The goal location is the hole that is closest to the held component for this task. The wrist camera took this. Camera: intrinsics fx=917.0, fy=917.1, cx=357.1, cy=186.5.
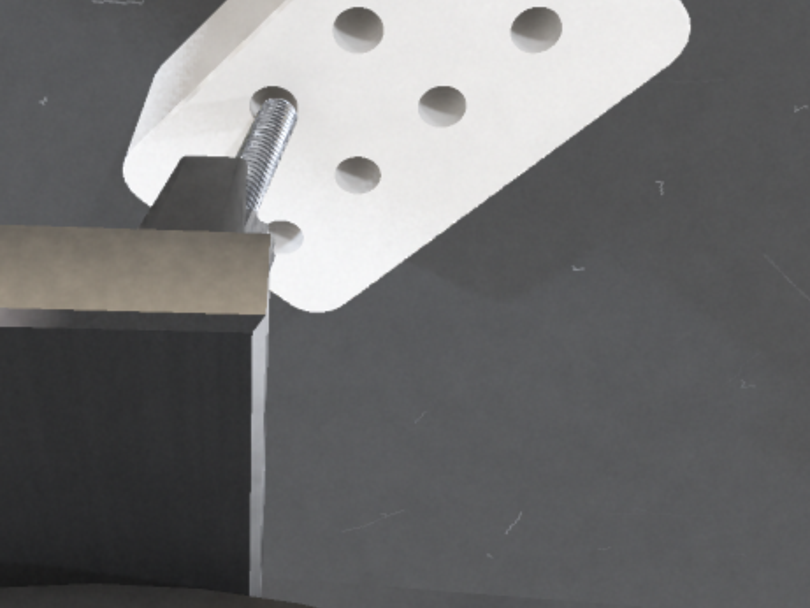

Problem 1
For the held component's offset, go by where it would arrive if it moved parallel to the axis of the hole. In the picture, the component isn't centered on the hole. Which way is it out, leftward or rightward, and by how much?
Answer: Rightward, 1 mm
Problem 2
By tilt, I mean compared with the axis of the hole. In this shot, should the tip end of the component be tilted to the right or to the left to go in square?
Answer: It should be tilted to the left.
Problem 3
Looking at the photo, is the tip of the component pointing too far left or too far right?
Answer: It's pointing too far right.
